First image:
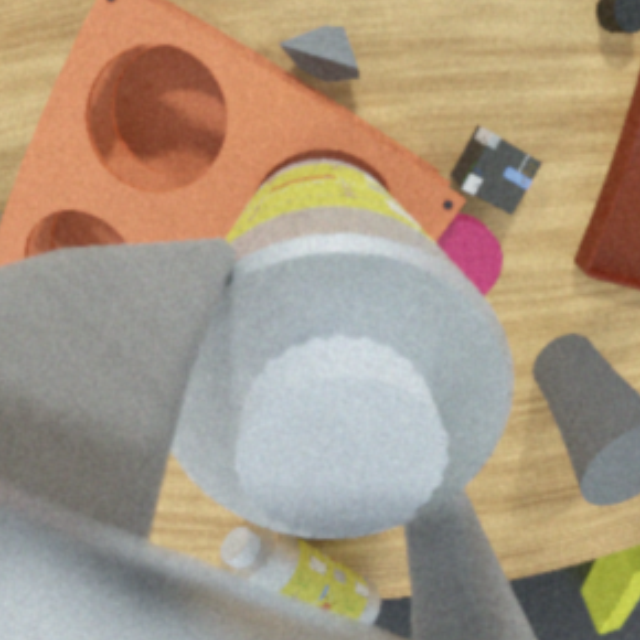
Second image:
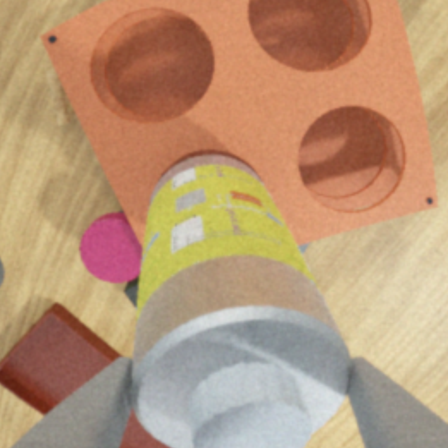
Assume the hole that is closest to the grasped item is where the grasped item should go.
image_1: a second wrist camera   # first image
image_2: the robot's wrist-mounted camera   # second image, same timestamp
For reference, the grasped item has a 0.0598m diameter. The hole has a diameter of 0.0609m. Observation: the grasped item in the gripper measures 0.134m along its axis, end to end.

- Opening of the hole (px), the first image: [323, 222]
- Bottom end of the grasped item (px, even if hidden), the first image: [321, 237]
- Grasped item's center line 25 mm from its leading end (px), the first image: [322, 255]
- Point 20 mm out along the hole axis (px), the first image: [323, 240]
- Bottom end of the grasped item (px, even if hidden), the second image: [209, 210]
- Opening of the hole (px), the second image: [209, 204]
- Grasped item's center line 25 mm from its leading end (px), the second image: [213, 232]
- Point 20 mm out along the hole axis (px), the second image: [209, 216]

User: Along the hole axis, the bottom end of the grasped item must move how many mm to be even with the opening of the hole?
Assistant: Hard to tell at this size: about 5 to 28 mm. A closer look would help.
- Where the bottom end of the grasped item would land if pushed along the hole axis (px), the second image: [209, 202]
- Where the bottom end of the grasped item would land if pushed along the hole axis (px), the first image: [321, 224]

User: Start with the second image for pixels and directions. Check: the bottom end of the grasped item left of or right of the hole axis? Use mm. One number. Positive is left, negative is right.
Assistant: 0.1

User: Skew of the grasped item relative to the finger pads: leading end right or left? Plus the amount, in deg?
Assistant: 8° left

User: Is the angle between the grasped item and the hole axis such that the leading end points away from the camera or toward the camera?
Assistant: Toward

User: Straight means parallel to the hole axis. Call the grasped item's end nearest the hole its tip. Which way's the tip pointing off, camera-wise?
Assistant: Toward the camera.

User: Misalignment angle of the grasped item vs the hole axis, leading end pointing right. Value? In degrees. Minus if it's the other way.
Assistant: -5

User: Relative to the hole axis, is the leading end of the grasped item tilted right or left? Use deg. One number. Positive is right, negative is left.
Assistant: -5
